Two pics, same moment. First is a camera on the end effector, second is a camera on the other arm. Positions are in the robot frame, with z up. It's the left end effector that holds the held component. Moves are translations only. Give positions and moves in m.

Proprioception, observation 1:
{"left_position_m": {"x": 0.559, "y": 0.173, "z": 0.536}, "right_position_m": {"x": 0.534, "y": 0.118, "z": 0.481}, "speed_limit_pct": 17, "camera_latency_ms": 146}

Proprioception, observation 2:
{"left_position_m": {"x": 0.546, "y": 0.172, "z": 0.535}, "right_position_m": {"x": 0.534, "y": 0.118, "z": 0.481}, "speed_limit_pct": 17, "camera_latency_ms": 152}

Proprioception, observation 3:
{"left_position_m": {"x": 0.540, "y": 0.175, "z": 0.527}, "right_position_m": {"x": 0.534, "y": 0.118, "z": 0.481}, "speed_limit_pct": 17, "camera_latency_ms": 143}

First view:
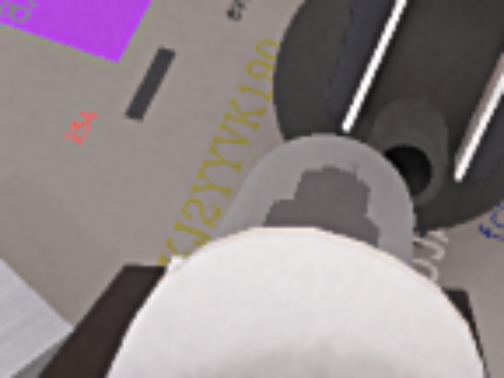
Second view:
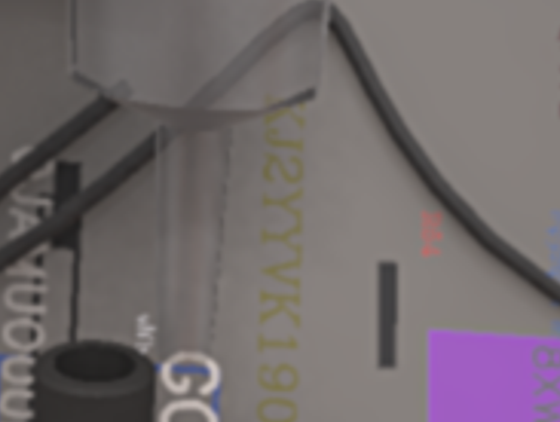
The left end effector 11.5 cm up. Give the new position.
{"x": 0.540, "y": 0.175, "z": 0.642}
